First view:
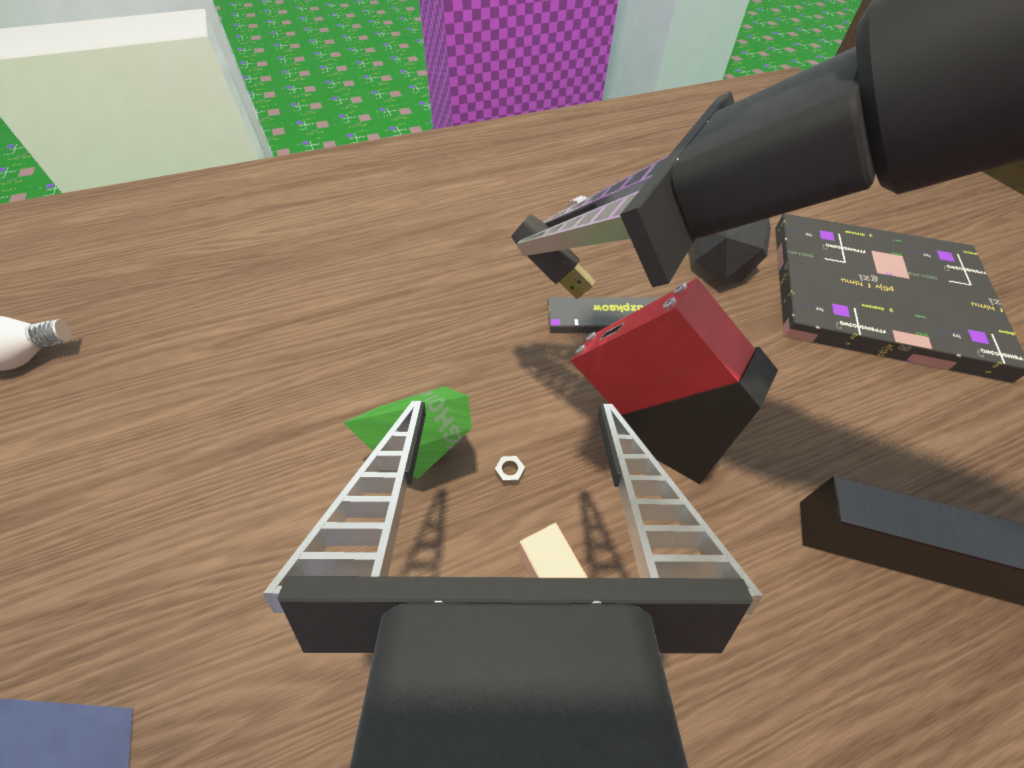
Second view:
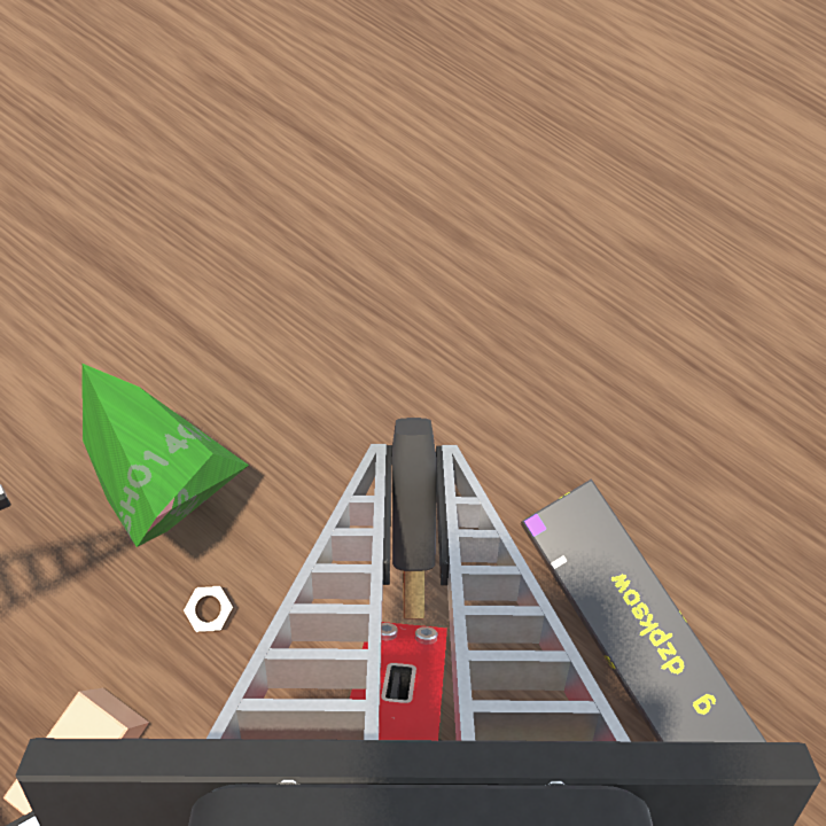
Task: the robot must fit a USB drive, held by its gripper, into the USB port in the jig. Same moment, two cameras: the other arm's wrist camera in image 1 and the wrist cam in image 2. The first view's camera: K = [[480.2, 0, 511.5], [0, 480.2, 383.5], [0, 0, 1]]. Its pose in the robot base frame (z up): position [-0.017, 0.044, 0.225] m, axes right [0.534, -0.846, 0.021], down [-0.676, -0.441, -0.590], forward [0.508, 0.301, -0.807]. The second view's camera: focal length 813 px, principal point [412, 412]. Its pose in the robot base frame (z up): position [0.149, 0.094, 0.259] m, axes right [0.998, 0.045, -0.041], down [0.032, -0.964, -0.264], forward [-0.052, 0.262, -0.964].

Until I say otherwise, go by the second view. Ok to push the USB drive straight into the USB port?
No. Tilt the USB drive's tail end 3 deg to the right and 2 deg toward the viewer, pivoting on its tip. Twist it 6 deg clockwise, as seen from its tail end. Shift the USB drive 2.1 mm to the left and 2.7 mm away from the viewer. Then push it straight in.
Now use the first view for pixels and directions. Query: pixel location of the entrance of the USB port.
[611, 331]
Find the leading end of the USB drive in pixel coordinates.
[586, 290]
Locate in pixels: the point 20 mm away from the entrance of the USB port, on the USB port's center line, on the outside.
[583, 299]
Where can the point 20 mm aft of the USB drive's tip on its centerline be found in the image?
[555, 259]
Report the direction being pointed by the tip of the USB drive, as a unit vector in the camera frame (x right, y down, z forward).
[0.73, 0.67, 0.16]
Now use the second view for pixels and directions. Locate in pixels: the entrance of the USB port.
[399, 682]
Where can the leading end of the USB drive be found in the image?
[413, 605]
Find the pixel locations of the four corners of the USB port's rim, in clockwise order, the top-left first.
[391, 665], [412, 667], [407, 700], [385, 698]
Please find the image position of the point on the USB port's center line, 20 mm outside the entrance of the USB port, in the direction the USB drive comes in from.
[403, 607]
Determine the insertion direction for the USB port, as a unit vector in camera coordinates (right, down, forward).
[-0.06, 0.95, 0.30]
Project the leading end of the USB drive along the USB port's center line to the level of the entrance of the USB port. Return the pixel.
[407, 690]
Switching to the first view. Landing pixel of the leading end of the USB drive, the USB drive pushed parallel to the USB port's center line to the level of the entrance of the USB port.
[617, 326]
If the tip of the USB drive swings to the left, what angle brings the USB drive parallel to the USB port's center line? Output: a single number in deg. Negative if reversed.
4
